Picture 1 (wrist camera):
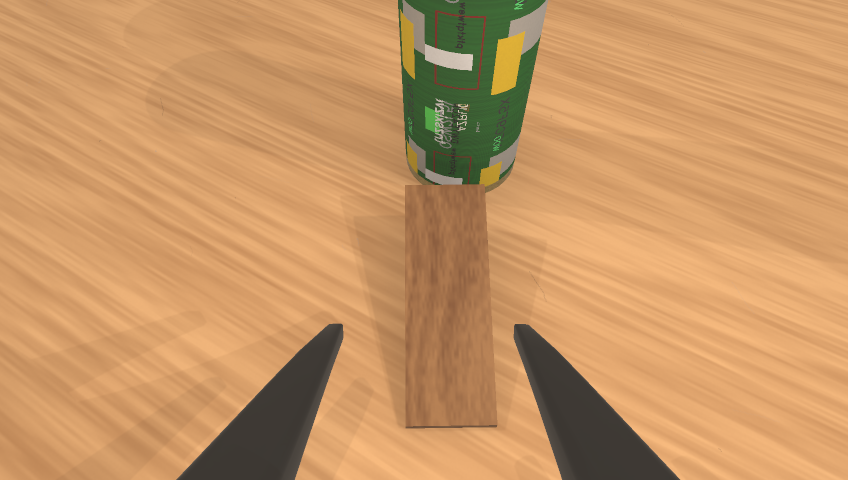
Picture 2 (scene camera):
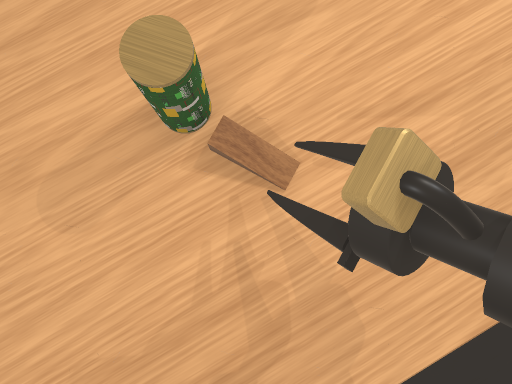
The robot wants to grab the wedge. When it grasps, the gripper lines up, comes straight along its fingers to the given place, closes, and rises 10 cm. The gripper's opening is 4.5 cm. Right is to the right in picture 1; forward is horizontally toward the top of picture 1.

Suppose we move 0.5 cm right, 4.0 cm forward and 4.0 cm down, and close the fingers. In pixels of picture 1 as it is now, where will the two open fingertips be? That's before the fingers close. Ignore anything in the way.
(381, 274) and (500, 274)

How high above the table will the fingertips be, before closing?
1.6 cm

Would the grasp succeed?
Yes
